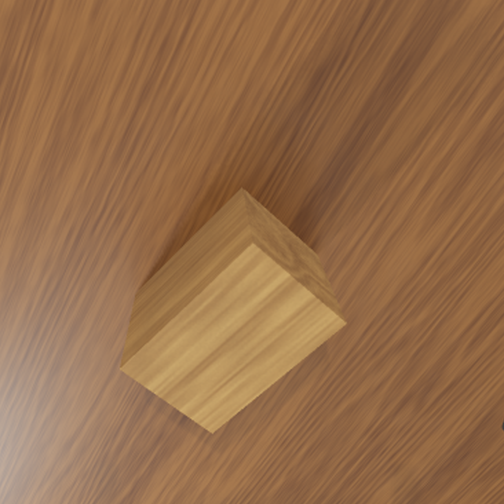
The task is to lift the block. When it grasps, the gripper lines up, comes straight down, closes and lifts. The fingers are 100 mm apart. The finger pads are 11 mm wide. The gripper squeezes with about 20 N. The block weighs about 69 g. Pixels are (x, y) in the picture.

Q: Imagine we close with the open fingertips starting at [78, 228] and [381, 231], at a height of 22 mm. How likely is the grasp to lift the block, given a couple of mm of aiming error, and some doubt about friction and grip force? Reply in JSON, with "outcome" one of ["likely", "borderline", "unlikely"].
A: {"outcome": "unlikely"}
